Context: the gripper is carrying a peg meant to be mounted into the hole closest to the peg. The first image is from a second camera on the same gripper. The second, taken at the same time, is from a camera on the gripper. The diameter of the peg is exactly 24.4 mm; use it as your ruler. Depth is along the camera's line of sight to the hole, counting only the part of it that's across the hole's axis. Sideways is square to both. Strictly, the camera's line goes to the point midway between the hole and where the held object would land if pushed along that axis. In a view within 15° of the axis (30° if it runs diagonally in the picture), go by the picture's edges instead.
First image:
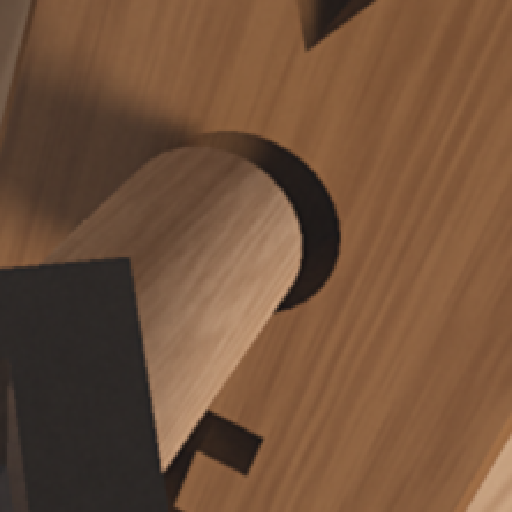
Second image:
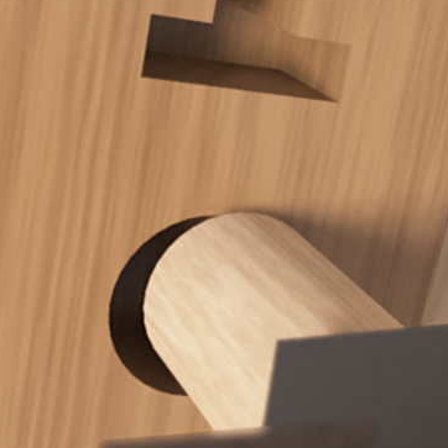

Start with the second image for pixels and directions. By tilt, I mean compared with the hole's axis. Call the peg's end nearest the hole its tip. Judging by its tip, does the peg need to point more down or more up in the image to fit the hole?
down
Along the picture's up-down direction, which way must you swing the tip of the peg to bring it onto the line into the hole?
Downward
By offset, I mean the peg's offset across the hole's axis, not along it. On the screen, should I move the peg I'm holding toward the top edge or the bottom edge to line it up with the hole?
bottom
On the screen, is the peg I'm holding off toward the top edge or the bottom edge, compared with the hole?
top
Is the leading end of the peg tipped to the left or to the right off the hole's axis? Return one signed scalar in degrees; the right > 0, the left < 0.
0
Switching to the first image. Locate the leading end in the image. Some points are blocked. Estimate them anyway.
(208, 235)
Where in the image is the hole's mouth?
(239, 225)
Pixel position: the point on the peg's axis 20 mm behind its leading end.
(148, 305)
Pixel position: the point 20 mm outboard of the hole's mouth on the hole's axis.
(183, 300)
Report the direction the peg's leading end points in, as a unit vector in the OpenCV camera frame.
[0.46, -0.40, 0.79]
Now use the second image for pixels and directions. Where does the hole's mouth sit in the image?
(204, 307)
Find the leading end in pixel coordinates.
(233, 298)
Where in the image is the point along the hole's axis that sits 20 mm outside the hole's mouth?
(259, 368)
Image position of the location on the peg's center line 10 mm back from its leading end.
(261, 329)
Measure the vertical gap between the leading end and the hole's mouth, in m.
0.0019 m
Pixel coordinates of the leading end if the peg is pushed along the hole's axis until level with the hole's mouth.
(228, 293)
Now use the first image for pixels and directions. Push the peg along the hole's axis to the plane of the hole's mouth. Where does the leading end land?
(213, 228)
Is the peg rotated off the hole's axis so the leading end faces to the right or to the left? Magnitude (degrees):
right, 1°
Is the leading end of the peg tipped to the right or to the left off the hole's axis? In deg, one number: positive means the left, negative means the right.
-1
